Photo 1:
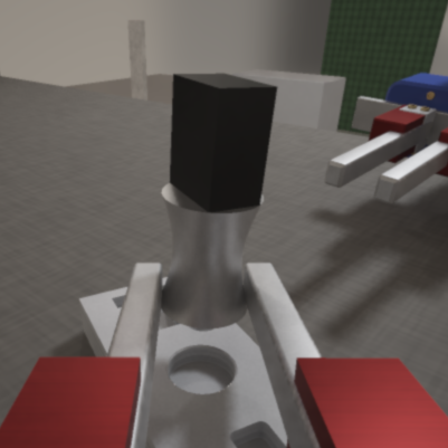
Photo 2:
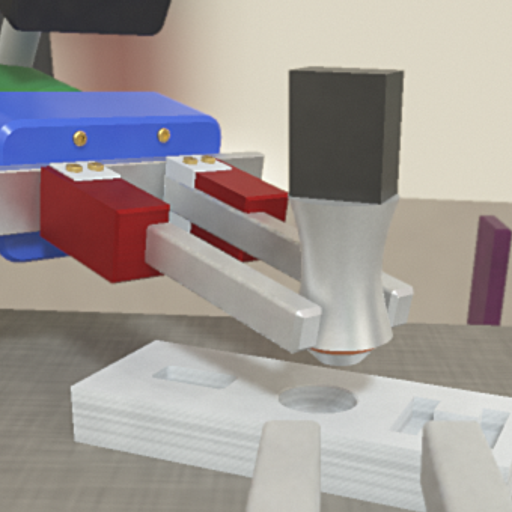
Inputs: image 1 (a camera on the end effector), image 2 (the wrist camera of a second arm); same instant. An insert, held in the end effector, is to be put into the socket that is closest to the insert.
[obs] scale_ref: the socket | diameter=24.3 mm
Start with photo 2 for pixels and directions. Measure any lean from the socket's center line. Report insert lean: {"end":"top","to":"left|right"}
{"end":"top","to":"left"}
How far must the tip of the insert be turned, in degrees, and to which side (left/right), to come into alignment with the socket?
2 degrees, left
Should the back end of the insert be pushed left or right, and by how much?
Right, 2°
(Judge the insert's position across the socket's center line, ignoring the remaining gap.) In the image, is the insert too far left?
No
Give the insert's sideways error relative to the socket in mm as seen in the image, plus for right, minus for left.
+6.0 mm
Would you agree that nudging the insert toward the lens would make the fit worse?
Yes
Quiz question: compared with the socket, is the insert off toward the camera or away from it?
Toward it
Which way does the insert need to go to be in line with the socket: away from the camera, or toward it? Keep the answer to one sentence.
It needs to go away from the camera.
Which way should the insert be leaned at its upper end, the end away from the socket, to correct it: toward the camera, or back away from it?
Back away from it
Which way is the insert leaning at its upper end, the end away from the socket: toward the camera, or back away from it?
Toward the camera
